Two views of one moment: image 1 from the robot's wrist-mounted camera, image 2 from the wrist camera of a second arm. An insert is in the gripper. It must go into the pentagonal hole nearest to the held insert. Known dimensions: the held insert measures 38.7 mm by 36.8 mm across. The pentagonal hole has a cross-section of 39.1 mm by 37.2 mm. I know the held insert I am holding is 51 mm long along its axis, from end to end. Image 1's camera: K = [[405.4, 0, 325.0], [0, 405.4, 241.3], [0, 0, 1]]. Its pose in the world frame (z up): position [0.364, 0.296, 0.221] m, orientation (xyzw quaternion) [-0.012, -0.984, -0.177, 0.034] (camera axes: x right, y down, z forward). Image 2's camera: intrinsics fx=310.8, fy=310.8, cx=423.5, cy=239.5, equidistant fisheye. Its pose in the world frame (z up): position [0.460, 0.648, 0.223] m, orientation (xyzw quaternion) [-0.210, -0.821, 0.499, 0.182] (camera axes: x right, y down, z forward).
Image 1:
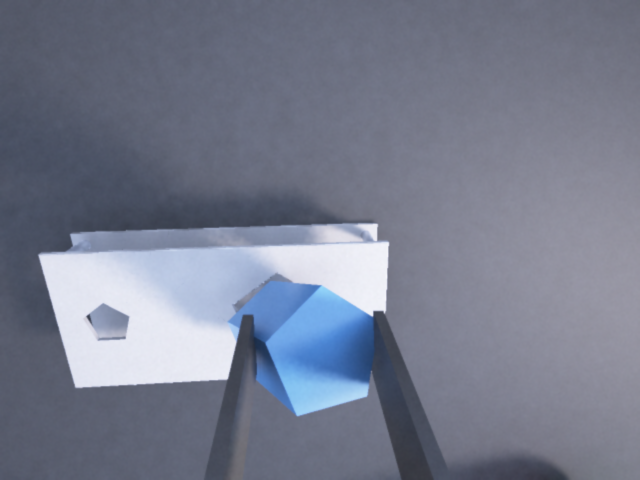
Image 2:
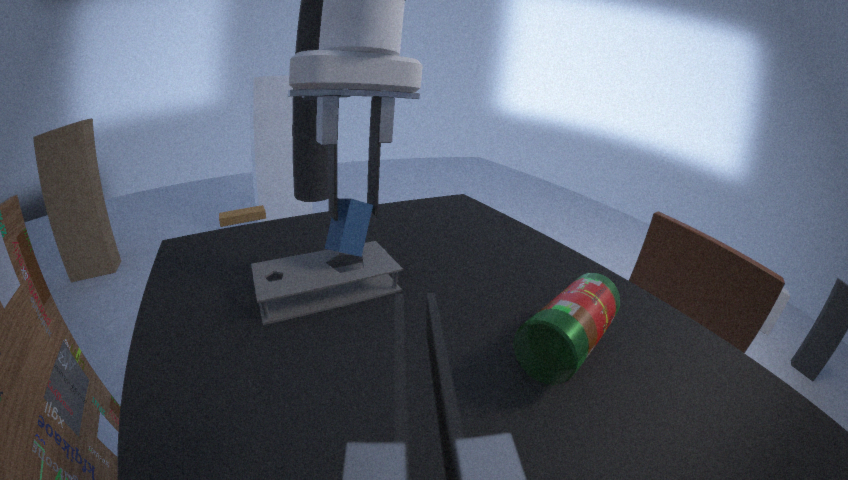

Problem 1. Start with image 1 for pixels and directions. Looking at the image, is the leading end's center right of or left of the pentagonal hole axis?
Left

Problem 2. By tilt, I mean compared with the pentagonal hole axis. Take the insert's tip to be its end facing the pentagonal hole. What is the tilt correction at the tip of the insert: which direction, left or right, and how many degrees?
Right, 19°

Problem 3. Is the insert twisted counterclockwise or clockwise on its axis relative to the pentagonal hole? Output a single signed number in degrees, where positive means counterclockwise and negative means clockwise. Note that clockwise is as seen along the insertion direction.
-1

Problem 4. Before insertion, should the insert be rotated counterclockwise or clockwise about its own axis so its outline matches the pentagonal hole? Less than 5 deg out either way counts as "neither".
neither

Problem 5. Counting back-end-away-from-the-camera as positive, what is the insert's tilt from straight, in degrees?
-26 degrees
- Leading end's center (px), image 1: (274, 329)
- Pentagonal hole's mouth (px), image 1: (279, 315)
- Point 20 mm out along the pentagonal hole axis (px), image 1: (277, 341)
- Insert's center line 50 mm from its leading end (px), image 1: (326, 350)
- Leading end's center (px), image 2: (344, 253)
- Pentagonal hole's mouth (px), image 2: (346, 262)
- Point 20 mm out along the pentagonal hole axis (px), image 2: (345, 244)
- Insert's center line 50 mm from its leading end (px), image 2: (355, 204)
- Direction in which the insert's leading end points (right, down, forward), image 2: [-0.20, 0.98, -0.09]
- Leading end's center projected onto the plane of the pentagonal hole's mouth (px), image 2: (344, 262)
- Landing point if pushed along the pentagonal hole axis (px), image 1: (275, 315)

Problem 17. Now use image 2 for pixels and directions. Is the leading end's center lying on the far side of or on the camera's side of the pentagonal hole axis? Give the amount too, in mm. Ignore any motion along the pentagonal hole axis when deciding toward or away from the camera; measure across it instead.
0 mm
